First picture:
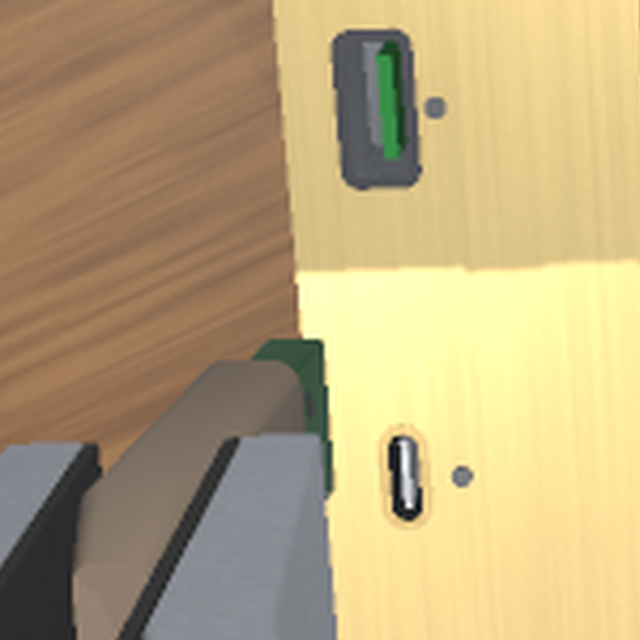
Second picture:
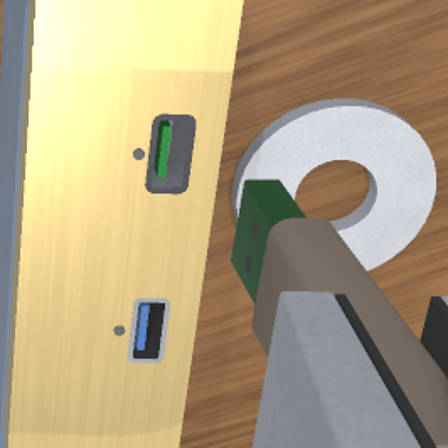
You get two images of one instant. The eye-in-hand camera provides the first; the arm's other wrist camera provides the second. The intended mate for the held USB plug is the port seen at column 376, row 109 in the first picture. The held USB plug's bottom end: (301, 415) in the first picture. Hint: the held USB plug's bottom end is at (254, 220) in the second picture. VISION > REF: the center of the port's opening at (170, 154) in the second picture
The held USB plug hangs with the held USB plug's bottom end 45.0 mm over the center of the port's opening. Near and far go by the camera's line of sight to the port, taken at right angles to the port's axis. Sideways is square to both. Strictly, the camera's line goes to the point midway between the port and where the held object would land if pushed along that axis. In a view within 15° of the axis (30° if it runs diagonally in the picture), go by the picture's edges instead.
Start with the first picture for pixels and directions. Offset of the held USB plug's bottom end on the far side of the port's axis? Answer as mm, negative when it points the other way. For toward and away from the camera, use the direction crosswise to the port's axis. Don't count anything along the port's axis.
11.5

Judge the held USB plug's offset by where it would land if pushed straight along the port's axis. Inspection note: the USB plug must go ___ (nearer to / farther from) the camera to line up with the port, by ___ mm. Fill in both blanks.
Nearer to, 11.5 mm

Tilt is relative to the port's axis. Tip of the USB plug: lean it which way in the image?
Left
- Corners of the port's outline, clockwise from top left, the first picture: (342, 42), (399, 40), (409, 175), (353, 178)
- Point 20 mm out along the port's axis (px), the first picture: (344, 165)
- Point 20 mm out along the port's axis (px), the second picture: (195, 213)
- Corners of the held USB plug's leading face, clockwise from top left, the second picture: (243, 178), (279, 178), (264, 261), (229, 261)
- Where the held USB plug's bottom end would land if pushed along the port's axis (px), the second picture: (183, 83)
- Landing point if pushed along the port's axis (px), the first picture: (380, 247)

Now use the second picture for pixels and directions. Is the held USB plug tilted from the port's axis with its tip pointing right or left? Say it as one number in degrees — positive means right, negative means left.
-3.3

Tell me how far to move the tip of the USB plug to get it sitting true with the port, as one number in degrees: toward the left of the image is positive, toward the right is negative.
-3.3°
